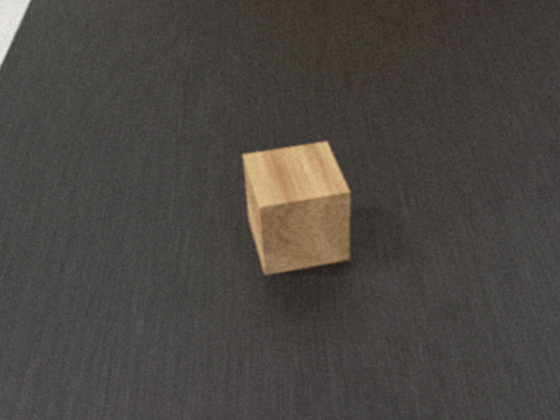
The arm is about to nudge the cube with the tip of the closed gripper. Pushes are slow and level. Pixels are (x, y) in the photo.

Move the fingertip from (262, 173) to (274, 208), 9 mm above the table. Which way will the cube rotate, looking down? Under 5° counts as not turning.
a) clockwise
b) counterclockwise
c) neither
b
